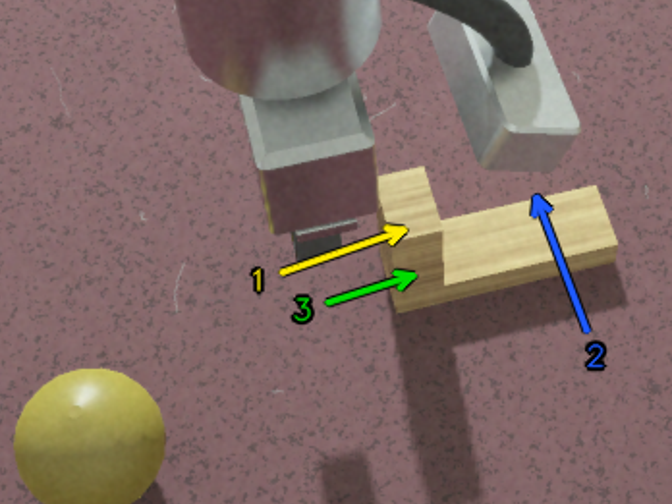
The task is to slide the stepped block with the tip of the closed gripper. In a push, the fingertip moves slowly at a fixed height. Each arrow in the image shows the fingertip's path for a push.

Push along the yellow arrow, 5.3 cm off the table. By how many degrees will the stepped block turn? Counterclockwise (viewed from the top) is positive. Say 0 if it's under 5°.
0
